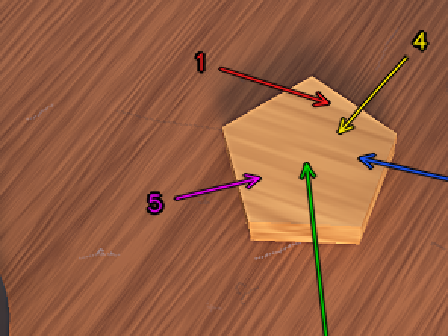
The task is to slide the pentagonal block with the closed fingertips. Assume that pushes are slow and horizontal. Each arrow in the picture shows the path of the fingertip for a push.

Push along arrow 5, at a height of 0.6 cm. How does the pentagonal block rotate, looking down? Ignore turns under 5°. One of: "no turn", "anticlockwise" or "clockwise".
no turn

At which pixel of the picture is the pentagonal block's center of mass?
(308, 165)

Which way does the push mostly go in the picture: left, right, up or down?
right

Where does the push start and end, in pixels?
From (176, 198) to (258, 178)
